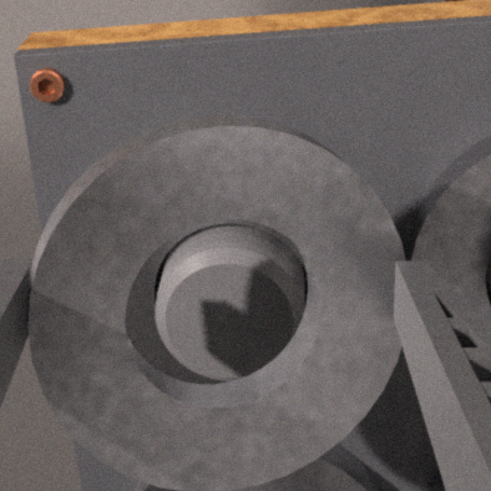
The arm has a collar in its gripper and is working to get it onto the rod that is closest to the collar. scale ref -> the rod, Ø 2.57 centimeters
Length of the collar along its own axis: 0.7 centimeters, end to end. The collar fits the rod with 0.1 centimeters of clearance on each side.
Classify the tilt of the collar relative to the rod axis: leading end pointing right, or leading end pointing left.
left
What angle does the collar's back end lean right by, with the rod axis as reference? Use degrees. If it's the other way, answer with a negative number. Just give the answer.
14
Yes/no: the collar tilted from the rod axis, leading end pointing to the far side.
yes
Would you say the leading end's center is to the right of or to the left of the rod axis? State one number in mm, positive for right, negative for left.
-3
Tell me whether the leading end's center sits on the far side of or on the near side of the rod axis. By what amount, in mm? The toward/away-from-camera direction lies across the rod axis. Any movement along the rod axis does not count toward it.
near side, 17 mm
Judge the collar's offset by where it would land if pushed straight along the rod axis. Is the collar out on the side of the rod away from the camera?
No
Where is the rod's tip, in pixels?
(229, 321)
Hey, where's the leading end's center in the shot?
(215, 295)
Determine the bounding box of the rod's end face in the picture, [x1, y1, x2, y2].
[165, 264, 293, 377]
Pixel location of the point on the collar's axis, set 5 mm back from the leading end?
(221, 308)
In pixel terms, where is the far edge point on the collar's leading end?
(200, 465)
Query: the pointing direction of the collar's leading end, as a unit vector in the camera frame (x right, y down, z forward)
[-0.18, -0.19, 0.97]
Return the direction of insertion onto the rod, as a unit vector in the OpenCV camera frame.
[0.07, -0.30, 0.95]
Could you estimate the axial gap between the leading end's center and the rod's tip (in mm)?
22 mm
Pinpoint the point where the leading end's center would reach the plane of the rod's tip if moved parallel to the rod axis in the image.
(224, 229)
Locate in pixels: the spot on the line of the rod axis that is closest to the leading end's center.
(220, 397)
